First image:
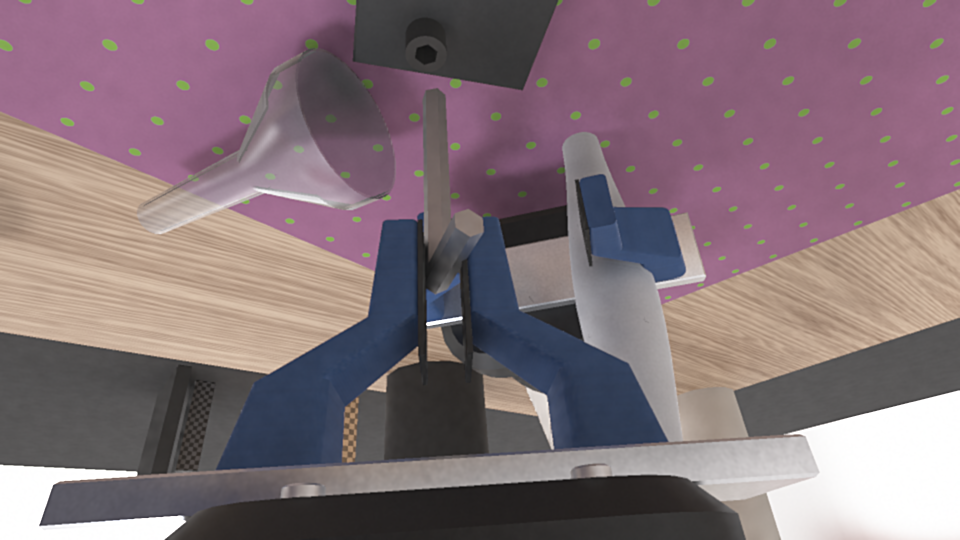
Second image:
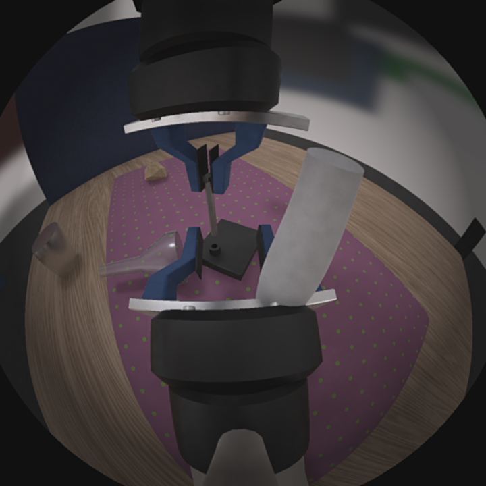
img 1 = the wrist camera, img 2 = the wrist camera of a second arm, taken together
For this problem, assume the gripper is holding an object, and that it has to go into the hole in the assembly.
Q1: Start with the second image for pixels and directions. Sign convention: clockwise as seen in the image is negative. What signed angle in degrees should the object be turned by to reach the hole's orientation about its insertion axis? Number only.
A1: 6
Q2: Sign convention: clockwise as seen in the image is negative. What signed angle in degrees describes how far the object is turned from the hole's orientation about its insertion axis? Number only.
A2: -6
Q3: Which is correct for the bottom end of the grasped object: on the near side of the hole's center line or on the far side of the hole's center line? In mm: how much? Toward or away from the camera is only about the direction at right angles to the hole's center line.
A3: near side, 0.9 mm
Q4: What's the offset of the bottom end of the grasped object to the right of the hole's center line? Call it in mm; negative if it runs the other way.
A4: 1.5
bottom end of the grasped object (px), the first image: [434, 96]
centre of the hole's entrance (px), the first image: [426, 54]
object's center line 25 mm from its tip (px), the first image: [436, 173]
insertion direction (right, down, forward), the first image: [-0.07, -0.85, 0.53]
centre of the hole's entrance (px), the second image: [214, 246]
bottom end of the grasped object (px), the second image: [214, 234]
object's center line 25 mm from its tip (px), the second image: [211, 209]
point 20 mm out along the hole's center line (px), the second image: [212, 229]
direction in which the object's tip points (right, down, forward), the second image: [-0.03, 0.67, 0.74]
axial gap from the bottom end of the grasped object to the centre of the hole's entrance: 15.8 mm
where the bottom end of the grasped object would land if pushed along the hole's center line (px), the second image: [216, 246]
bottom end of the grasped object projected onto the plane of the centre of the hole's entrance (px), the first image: [432, 55]
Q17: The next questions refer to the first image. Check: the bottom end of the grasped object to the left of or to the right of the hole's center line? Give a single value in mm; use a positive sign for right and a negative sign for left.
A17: 1.7
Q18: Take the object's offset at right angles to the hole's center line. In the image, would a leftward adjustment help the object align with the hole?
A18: Yes
